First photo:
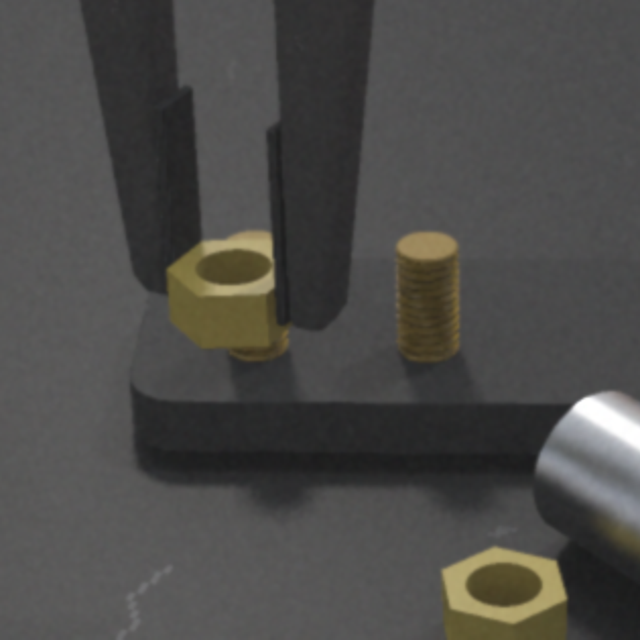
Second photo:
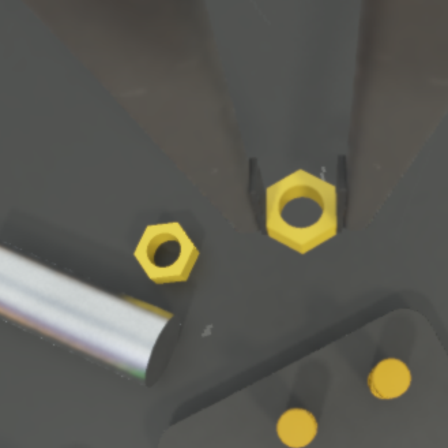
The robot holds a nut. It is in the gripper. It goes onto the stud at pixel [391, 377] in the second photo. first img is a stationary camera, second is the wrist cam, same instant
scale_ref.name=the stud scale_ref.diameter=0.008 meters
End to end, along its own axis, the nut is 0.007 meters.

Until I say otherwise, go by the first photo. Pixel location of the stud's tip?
(253, 244)
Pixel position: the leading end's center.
(236, 320)
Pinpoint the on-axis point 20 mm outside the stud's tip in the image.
(247, 98)
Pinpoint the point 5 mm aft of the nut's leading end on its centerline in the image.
(234, 281)
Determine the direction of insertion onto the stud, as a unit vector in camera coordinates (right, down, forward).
[0.01, 0.90, 0.44]
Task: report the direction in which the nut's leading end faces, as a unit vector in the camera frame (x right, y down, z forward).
[0.02, 0.90, 0.44]
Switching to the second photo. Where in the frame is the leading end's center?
(302, 217)
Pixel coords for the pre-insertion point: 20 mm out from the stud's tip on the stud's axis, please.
(402, 371)
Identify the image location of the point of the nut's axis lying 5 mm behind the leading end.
(301, 209)
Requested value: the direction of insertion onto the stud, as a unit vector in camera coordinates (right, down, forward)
[0.01, 0.17, 0.98]
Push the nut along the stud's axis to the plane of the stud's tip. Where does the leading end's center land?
(303, 230)
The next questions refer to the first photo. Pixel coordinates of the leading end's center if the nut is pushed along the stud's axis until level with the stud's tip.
(239, 391)
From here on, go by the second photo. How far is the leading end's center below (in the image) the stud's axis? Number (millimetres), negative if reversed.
-30.6
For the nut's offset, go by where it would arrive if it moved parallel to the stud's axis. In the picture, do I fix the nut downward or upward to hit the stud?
Fix it downward in the picture.
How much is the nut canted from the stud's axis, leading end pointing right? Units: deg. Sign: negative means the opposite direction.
-1
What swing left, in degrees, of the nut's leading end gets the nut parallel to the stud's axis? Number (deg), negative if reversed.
-1
